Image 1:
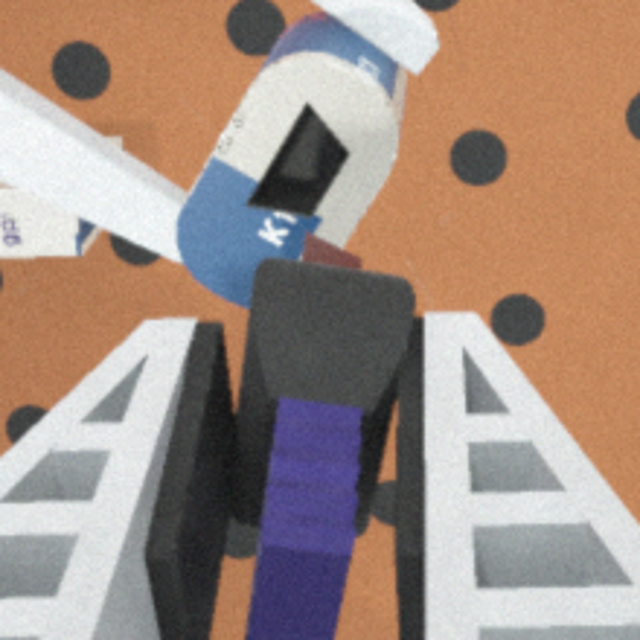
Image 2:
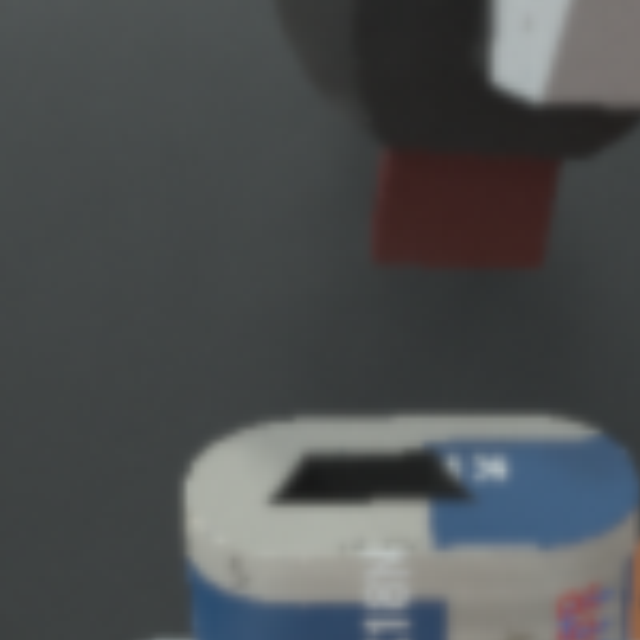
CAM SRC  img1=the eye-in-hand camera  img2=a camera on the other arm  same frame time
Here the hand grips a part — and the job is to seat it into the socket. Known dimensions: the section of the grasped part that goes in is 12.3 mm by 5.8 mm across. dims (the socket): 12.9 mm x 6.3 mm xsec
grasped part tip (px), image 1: [327, 285]
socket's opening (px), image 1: [303, 170]
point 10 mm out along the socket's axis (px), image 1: [292, 201]
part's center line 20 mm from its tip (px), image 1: [315, 413]
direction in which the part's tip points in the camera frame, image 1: [0.00, -0.56, 0.83]
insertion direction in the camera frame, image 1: [0.03, -0.38, 0.93]
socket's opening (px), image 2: [371, 476]
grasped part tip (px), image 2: [440, 253]
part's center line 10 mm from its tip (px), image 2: [465, 108]
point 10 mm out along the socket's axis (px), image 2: [369, 341]
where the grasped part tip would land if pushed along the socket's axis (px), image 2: [439, 421]
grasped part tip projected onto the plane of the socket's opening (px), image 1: [338, 239]
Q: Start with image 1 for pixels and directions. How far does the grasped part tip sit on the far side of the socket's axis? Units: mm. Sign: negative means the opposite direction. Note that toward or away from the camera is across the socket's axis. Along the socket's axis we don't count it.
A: 6
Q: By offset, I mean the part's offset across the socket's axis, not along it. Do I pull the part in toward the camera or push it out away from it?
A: Pull it in toward the camera, 6 mm.
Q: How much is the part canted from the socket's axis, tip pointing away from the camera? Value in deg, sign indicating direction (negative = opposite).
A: -11
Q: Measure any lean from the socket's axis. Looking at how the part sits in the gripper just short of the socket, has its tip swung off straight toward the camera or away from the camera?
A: Its tip has swung 11° toward the camera.
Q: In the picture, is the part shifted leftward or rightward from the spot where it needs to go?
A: It's shifted rightward.
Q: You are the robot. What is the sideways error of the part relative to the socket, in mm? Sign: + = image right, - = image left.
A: +6 mm
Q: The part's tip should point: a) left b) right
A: b
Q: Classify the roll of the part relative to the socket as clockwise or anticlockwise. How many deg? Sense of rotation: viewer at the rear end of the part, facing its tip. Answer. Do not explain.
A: 21° anticlockwise
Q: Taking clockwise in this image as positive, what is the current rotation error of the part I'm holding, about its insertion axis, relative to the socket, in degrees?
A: -21°
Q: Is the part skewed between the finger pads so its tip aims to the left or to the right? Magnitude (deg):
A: 0°
